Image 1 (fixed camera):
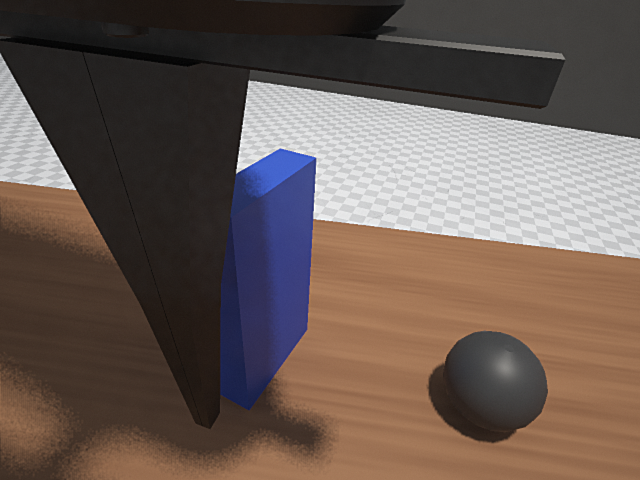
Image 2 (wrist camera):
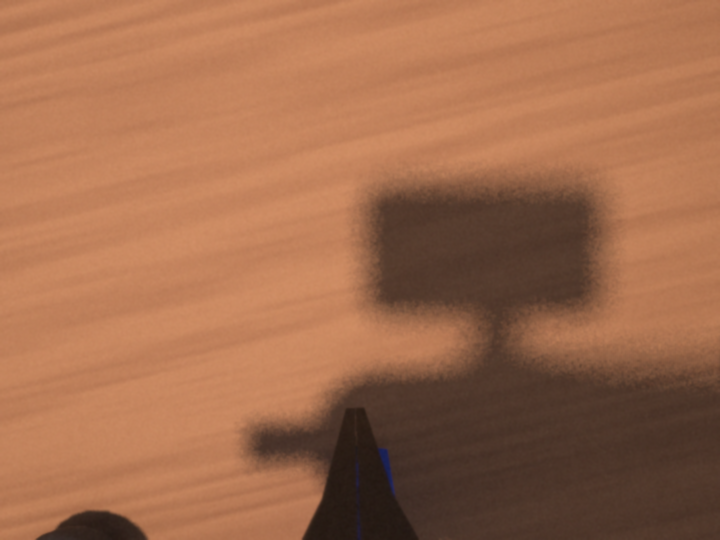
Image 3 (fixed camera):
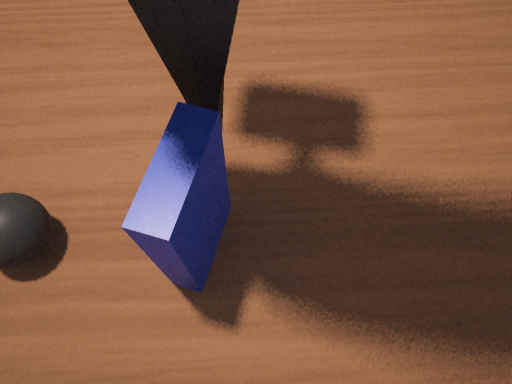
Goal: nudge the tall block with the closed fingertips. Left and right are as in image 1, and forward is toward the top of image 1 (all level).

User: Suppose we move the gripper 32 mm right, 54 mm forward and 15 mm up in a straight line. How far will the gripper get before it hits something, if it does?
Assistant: About 13 mm
